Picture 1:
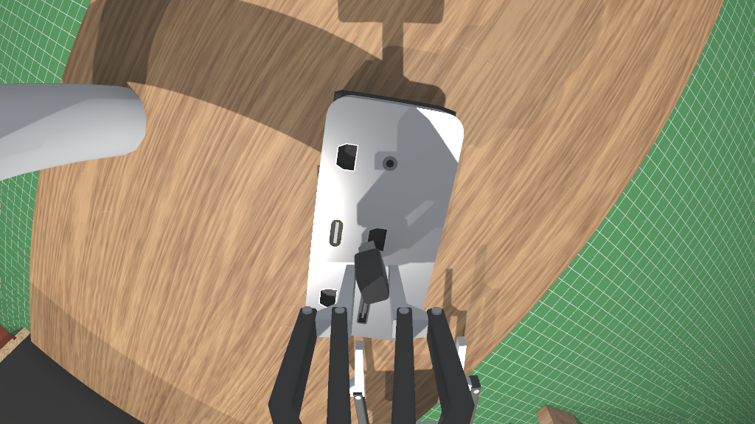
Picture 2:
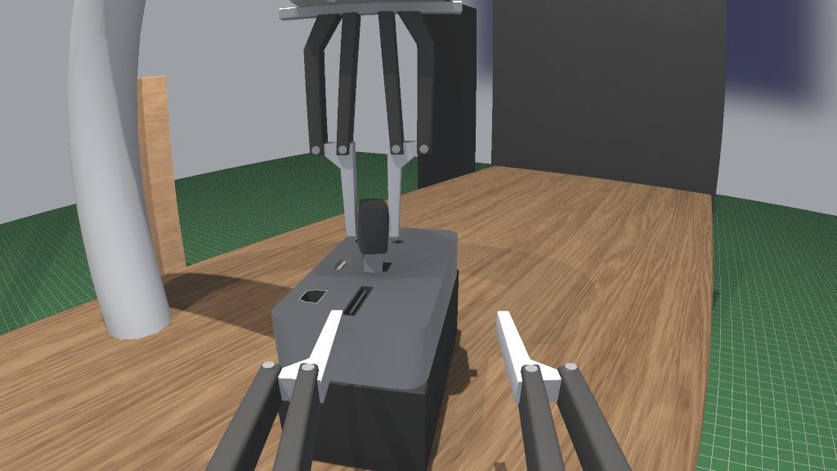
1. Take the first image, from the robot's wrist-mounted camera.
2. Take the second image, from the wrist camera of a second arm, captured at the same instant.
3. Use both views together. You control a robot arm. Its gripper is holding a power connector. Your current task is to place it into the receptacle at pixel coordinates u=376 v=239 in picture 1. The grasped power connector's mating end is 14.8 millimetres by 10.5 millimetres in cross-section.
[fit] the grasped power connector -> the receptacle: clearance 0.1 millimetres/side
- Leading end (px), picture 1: [368, 252]
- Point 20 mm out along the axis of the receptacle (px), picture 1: [377, 253]
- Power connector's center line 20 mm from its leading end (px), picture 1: [370, 269]
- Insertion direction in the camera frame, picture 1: [0.01, -0.33, 0.94]
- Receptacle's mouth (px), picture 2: [381, 266]
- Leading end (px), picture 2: [371, 267]
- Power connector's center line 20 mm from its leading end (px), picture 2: [372, 236]
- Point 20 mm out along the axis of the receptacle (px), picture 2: [380, 235]
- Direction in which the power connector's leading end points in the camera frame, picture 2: [-0.07, 0.92, 0.38]
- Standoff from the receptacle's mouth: 2 mm
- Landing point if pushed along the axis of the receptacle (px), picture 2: [371, 271]
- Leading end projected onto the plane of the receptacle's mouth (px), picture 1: [368, 250]
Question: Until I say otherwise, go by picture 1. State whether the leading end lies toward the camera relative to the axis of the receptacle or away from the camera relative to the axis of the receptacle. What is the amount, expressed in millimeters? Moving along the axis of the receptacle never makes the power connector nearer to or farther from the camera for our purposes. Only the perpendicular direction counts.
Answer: Away, 8 mm
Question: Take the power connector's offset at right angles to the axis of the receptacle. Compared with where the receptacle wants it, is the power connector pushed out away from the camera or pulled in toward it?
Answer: Pushed out
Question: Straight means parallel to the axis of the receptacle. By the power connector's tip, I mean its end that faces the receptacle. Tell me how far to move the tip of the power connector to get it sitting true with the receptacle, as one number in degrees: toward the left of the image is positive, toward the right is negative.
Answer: -4°
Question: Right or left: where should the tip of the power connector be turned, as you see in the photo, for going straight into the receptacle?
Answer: right
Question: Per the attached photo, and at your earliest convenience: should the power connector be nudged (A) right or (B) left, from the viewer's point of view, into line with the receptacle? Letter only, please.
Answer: A
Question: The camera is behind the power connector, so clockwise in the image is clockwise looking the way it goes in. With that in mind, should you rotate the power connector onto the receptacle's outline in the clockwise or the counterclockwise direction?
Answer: Rotate it in the clockwise direction.
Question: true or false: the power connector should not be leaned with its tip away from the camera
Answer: false
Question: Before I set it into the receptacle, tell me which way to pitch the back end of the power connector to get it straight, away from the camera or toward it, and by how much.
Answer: Toward the camera by 4°
